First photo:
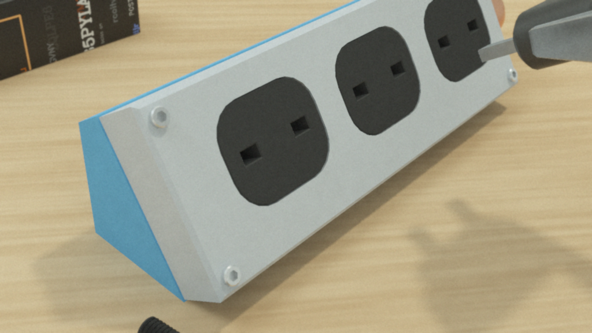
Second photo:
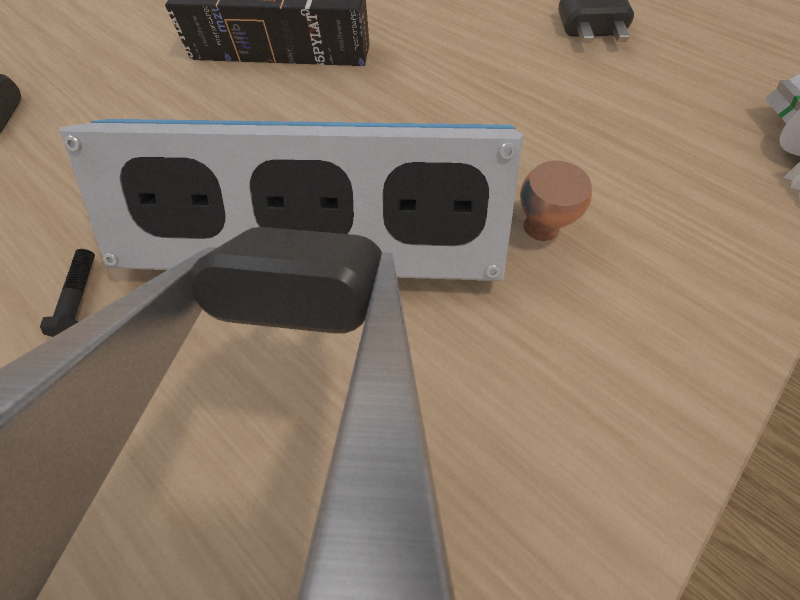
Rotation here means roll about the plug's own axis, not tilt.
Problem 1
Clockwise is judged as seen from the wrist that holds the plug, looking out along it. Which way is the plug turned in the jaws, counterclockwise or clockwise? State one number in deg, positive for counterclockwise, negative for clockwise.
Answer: -2

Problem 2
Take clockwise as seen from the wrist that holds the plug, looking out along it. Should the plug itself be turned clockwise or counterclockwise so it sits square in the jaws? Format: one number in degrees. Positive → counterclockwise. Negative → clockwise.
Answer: 2

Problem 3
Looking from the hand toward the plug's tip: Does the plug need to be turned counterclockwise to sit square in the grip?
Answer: yes

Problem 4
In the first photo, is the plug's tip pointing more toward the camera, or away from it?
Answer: away
